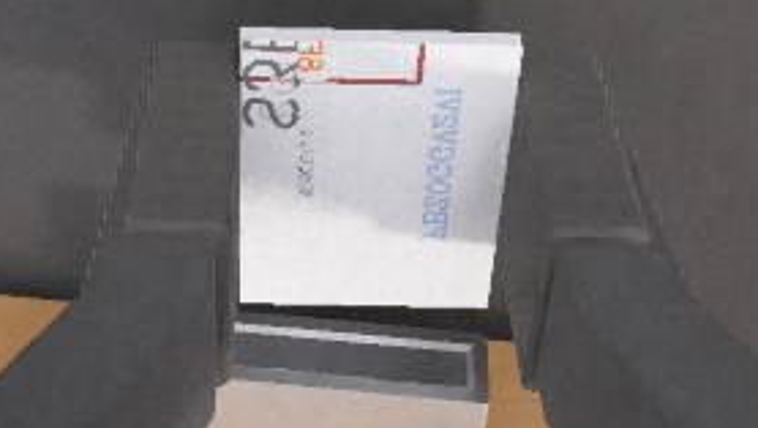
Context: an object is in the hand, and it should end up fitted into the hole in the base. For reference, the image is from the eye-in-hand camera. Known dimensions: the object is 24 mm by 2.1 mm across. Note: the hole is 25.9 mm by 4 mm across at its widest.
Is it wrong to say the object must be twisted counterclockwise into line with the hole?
Yes
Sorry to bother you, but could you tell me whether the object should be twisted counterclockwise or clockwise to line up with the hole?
Clockwise
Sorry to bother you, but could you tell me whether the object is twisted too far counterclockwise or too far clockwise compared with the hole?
Counterclockwise
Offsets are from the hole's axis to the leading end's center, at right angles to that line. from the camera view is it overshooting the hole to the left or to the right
to the right
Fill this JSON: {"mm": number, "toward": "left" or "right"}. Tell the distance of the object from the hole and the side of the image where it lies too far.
{"mm": 2, "toward": "right"}
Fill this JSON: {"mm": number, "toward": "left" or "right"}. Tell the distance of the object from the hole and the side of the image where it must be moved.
{"mm": 2, "toward": "left"}
